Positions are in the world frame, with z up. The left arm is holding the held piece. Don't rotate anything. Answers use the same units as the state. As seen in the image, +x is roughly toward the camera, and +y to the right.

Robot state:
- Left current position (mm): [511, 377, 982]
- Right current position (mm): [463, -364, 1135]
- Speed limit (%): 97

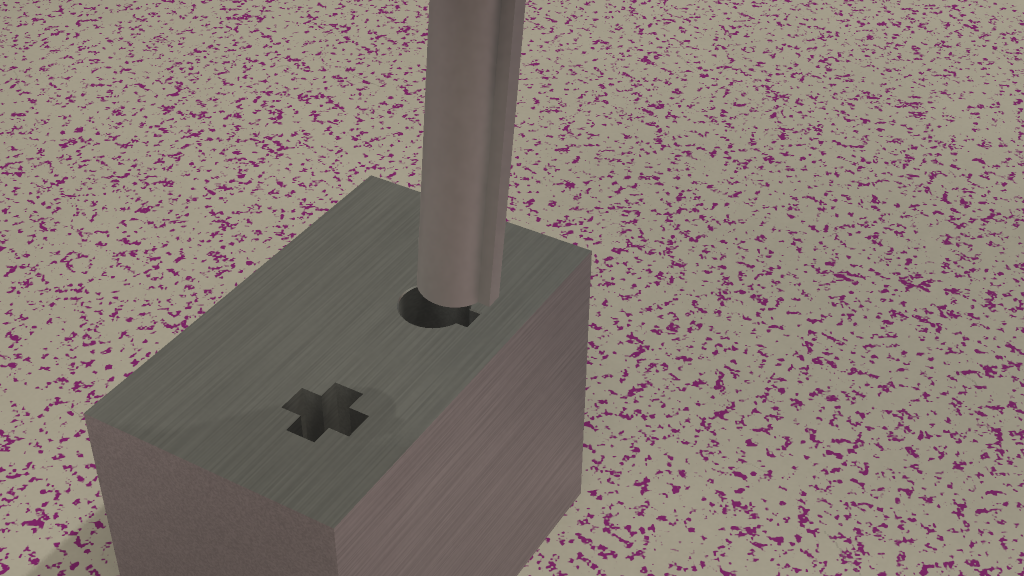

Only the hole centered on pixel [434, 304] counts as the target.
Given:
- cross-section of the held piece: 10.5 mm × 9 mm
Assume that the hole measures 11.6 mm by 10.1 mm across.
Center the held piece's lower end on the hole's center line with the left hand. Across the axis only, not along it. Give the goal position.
[492, 374, 982]
